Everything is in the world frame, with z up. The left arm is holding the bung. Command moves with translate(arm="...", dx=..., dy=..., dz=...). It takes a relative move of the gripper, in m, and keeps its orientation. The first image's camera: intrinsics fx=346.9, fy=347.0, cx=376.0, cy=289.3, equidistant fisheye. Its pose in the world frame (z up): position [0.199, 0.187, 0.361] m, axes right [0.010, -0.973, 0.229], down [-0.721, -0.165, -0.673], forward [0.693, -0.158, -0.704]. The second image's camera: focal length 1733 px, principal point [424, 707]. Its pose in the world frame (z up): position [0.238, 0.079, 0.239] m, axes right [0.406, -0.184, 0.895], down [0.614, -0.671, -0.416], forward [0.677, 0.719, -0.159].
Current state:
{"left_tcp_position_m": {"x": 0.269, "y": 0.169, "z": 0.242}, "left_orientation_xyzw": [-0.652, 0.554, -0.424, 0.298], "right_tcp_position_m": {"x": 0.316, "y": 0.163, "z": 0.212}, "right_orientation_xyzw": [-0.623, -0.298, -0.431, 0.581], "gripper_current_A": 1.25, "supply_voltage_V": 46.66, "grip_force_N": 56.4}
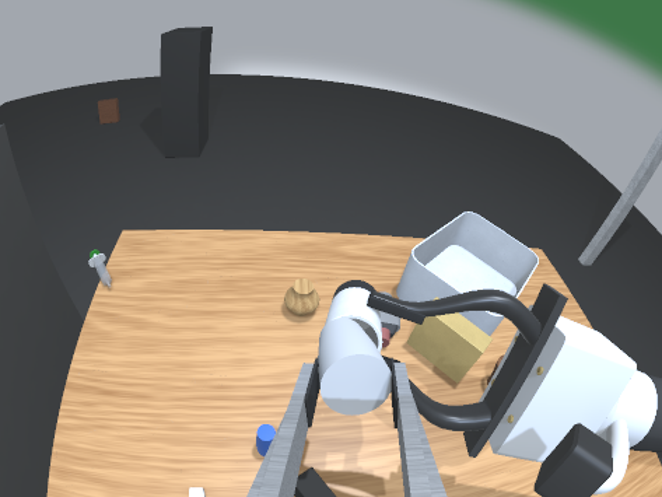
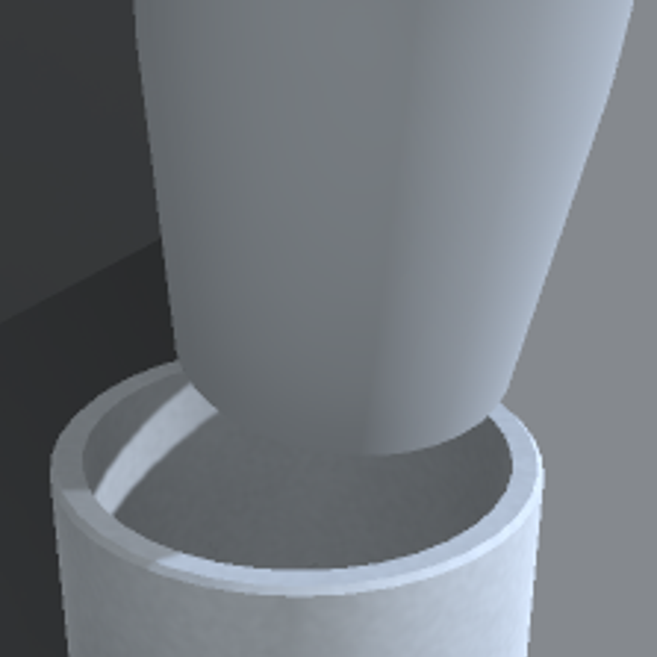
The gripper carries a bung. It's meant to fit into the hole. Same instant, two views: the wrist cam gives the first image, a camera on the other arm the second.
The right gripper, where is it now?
{"x": 0.316, "y": 0.163, "z": 0.212}
